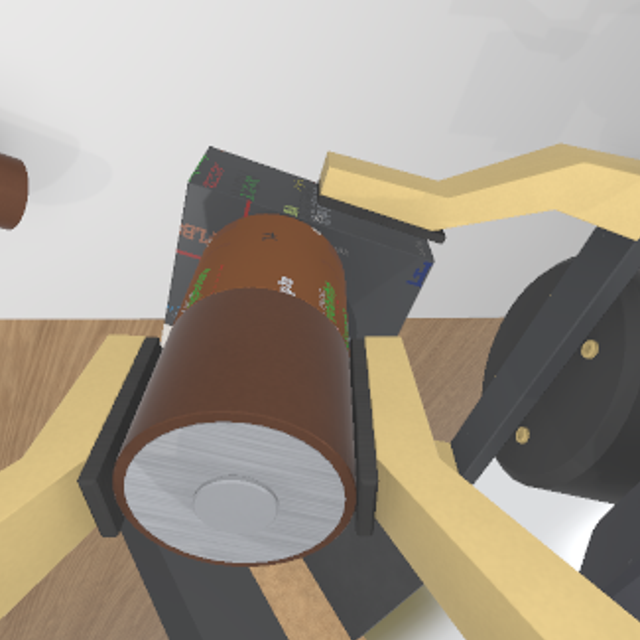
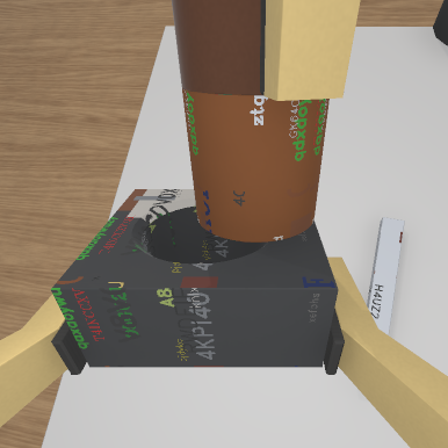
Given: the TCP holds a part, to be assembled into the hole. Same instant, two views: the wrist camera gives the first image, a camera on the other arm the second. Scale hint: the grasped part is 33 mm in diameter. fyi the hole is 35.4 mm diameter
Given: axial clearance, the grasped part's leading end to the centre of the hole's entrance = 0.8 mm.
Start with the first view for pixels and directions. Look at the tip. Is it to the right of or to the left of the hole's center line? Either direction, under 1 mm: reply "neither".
left
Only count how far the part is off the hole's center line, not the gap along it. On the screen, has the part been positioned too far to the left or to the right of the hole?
It has been positioned too far to the left.
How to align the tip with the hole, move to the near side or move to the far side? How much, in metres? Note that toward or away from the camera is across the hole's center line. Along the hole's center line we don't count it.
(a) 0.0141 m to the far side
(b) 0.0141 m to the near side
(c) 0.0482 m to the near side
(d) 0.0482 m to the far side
a
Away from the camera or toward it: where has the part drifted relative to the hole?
Toward it
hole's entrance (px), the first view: (277, 334)
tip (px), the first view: (272, 283)
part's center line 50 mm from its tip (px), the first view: (246, 443)
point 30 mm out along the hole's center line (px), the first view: (265, 418)
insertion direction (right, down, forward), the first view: [-0.02, -0.62, 0.78]
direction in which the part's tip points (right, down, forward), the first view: [-0.02, -0.62, 0.78]
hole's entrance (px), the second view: (206, 224)
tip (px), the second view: (255, 214)
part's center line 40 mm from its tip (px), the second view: (256, 36)
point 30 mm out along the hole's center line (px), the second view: (193, 98)
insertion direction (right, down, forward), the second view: [0.00, 0.80, 0.60]
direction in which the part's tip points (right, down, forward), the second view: [0.00, 0.80, 0.60]
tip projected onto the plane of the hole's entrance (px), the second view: (255, 216)
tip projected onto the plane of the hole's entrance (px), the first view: (273, 282)
